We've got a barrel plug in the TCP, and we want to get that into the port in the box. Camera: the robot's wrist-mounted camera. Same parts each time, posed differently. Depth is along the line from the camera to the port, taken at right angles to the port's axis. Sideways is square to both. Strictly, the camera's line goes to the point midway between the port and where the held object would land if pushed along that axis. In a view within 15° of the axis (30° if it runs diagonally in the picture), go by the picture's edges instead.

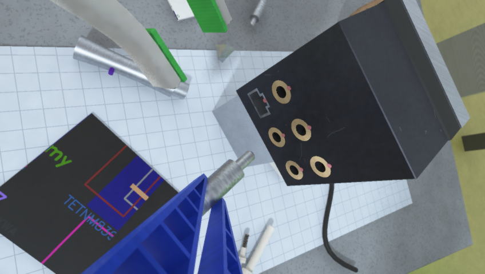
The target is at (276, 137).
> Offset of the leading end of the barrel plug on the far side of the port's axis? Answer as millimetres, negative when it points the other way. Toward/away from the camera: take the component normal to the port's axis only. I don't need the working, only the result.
1
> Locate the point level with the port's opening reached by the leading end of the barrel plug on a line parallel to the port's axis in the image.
(275, 138)

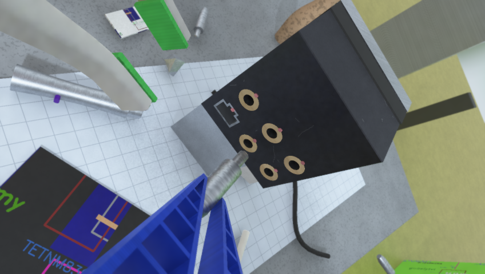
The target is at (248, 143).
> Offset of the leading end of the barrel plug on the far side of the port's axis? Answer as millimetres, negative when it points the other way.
-3
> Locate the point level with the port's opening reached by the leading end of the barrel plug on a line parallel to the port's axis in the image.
(254, 144)

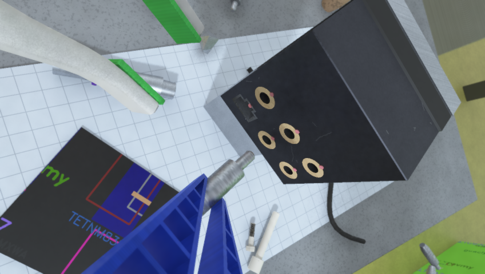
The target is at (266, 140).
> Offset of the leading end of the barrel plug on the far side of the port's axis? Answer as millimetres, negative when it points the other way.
0
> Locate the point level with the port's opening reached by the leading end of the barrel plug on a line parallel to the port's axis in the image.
(266, 140)

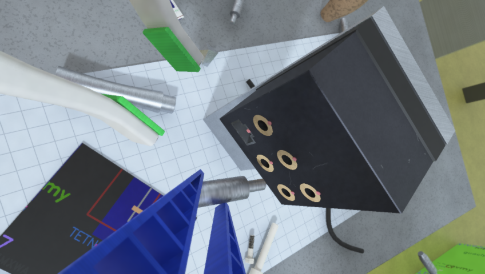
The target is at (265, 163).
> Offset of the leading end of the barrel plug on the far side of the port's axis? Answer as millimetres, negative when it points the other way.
-2
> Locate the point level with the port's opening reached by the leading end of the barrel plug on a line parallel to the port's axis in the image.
(276, 171)

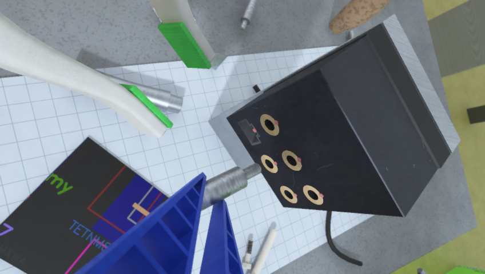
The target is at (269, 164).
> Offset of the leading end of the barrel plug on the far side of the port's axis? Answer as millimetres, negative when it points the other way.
-4
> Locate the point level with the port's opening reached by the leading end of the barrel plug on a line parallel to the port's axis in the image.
(270, 158)

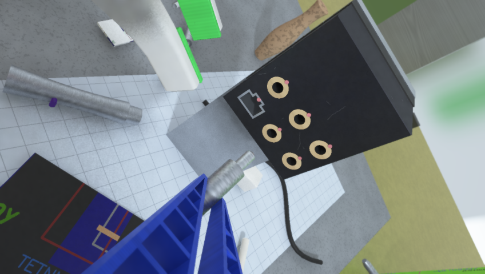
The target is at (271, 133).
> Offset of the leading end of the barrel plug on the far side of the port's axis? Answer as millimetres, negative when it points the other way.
0
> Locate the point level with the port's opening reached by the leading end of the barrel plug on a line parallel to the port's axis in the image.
(269, 131)

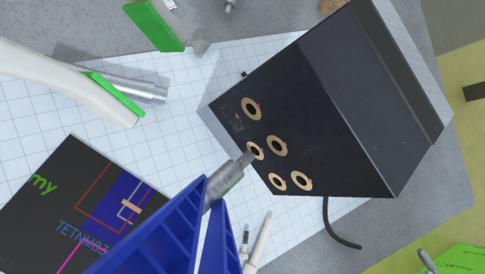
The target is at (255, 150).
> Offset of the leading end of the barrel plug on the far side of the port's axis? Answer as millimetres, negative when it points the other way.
0
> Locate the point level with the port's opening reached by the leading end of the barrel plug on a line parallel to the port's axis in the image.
(255, 150)

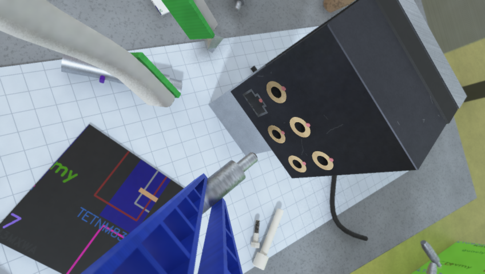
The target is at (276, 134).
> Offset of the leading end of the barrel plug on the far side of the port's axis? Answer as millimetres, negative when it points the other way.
-2
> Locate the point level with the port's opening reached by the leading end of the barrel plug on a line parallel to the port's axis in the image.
(278, 133)
